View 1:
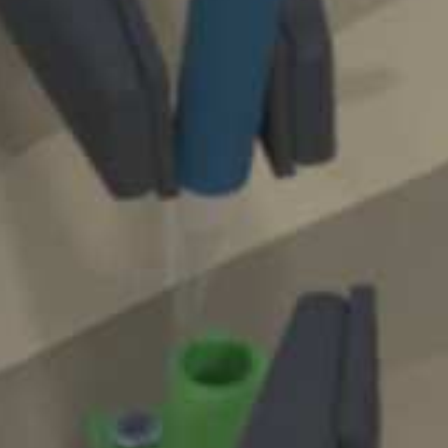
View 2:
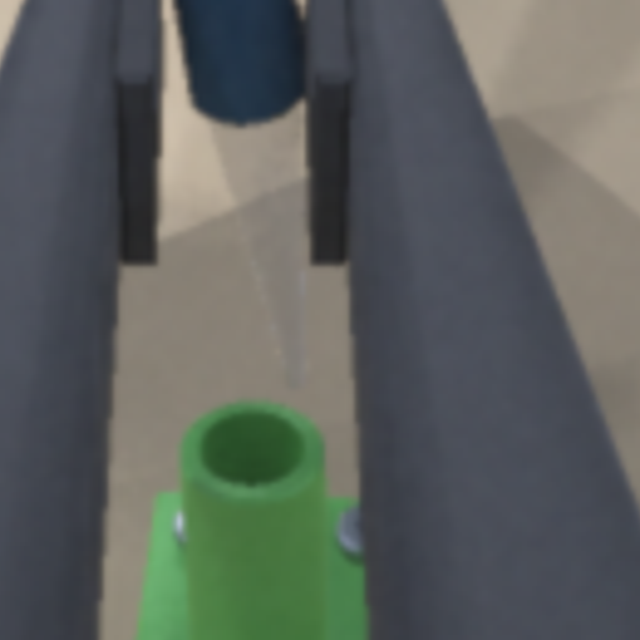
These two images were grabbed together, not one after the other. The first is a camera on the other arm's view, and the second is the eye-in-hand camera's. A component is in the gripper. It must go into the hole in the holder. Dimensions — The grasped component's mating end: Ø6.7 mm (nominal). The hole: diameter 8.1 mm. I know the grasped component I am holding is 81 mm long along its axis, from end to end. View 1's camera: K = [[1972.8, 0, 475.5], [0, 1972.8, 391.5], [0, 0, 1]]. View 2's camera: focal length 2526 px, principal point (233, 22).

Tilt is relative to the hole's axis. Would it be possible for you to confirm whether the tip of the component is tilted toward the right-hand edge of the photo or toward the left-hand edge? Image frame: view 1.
It is tilted toward the left-hand edge.
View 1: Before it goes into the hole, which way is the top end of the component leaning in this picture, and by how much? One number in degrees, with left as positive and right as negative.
-8.1°
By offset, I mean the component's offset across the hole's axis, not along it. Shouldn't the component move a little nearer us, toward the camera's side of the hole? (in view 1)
No
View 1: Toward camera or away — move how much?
0.9 mm away from the camera.
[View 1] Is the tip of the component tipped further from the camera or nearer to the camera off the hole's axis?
Further
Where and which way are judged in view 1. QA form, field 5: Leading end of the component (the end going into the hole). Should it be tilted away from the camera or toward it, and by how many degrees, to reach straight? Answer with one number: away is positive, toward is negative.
-6.9°
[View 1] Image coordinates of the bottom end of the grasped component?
(184, 328)
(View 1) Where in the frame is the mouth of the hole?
(217, 363)
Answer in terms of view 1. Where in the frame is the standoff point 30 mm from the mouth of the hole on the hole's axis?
(208, 153)
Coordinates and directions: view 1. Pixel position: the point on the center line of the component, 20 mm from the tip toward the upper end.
(203, 202)
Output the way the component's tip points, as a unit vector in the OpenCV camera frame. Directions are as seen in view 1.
[-0.21, 0.64, 0.74]
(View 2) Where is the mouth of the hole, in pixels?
(252, 448)
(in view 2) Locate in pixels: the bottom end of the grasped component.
(298, 383)
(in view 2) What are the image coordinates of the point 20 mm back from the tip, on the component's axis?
(260, 153)
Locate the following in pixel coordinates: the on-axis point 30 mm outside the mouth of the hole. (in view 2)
(240, 134)
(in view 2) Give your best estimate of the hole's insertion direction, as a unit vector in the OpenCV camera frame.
[0.03, 0.82, 0.57]
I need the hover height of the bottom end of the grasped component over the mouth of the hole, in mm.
6.3
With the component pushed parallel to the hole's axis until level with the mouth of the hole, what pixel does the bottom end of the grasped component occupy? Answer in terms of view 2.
(299, 445)
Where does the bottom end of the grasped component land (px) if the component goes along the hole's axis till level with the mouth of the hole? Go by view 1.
(187, 369)
